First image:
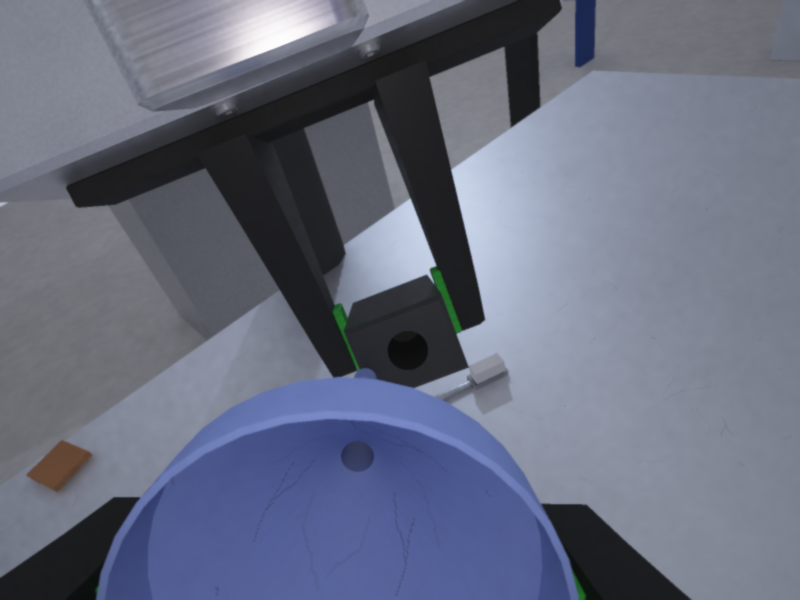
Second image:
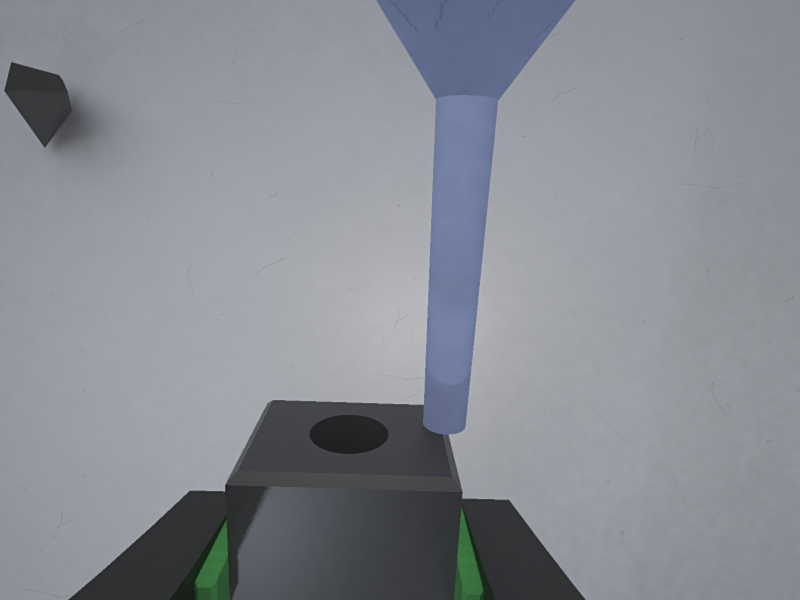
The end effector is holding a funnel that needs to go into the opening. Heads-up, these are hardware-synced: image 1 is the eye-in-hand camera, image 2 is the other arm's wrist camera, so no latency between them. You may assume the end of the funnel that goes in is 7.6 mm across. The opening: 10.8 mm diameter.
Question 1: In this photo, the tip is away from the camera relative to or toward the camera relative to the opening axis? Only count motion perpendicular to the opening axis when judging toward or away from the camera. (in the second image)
away
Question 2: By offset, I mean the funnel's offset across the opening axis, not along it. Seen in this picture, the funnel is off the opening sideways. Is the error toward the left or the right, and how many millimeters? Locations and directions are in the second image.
Toward the right, 13.1 mm
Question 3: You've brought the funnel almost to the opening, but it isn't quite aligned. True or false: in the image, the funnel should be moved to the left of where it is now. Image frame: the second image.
True
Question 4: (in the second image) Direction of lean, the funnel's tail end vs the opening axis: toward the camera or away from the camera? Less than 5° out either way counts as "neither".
neither
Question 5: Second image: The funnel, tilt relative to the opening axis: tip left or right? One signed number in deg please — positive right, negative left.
0
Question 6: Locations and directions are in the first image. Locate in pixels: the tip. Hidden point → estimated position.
(365, 379)
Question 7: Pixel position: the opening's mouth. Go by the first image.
(407, 350)
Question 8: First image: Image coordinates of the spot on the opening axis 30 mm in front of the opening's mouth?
(415, 389)
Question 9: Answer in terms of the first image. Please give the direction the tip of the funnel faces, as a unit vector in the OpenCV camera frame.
[-0.01, -0.17, 0.99]
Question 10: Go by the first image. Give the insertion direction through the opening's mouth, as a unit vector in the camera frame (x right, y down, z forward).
[-0.01, -0.17, 0.99]
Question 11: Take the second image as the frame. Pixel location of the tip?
(444, 424)
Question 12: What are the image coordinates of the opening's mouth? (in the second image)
(349, 432)
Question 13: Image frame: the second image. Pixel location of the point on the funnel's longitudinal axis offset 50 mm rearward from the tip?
(471, 40)
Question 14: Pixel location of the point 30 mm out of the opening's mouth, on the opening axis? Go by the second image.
(354, 209)
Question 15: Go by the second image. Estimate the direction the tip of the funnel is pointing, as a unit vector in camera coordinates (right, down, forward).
[-0.04, 0.97, 0.23]
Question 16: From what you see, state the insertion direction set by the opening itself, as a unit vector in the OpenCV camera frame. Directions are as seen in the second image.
[-0.04, 0.97, 0.23]
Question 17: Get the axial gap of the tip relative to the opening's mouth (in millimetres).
0.1 mm
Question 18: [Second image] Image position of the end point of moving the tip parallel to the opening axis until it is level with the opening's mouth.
(444, 424)
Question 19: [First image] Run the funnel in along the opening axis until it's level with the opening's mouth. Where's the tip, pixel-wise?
(365, 378)
